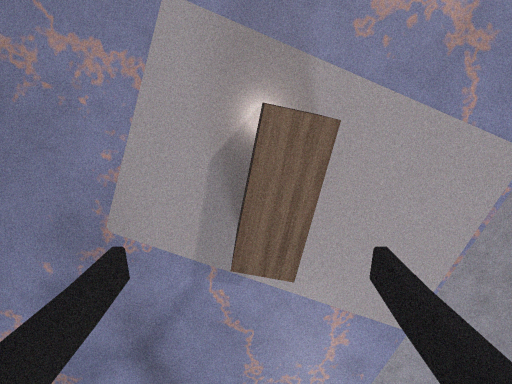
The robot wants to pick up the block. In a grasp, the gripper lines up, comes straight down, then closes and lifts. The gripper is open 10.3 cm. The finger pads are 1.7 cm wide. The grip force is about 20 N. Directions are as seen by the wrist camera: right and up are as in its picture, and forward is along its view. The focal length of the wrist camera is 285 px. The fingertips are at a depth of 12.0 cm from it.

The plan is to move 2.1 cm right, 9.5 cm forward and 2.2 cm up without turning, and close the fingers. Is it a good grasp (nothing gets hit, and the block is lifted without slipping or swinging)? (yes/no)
no

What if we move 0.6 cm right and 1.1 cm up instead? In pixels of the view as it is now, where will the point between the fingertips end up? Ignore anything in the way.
[262, 237]

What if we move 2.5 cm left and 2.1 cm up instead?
[189, 213]

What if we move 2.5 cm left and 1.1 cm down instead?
[190, 291]

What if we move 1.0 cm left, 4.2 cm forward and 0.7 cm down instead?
[233, 256]

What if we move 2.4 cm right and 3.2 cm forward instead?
[295, 248]

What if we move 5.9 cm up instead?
[249, 123]

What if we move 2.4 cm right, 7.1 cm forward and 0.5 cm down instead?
[287, 245]

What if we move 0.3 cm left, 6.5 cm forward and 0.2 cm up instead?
[247, 236]
